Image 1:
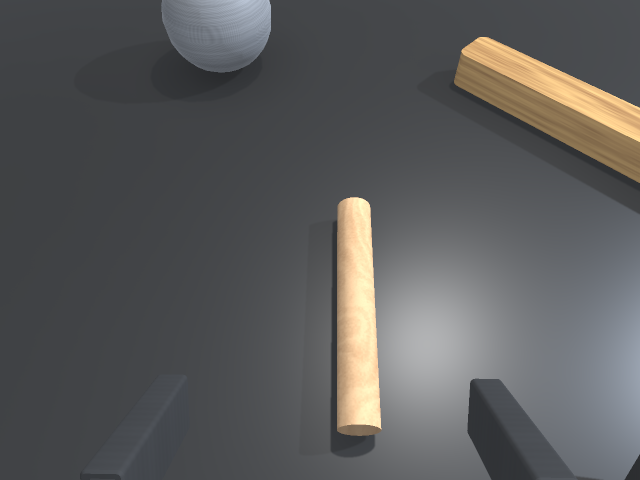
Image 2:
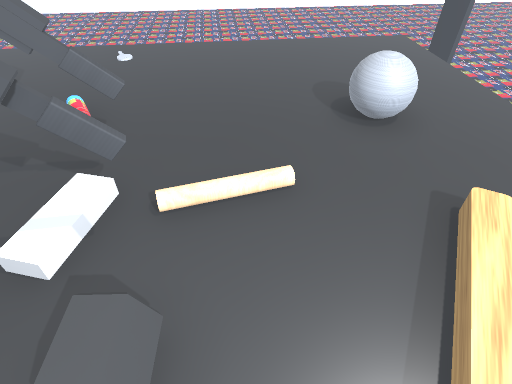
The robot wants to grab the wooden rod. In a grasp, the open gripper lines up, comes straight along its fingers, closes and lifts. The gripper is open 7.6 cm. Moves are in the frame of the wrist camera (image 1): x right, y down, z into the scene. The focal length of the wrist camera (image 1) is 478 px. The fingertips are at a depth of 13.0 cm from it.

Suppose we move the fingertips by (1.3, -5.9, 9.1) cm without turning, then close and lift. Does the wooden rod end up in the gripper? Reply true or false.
false

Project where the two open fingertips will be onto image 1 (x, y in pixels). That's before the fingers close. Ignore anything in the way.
(271, 208) and (436, 209)

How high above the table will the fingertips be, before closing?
4.2 cm

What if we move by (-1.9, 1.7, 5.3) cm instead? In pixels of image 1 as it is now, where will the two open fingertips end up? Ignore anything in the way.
(177, 399) and (375, 402)

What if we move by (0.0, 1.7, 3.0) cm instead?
(213, 423) and (440, 427)

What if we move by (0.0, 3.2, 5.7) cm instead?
(229, 433) and (422, 437)
